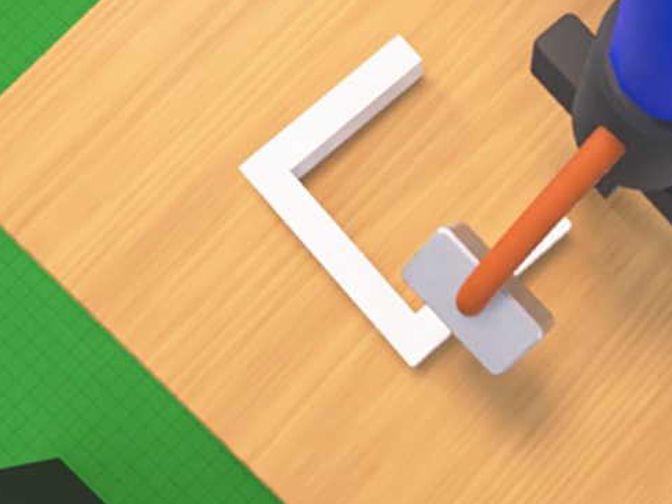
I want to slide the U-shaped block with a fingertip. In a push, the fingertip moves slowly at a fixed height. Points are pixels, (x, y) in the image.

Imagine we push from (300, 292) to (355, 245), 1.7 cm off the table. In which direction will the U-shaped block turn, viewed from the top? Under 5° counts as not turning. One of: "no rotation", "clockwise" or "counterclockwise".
no rotation
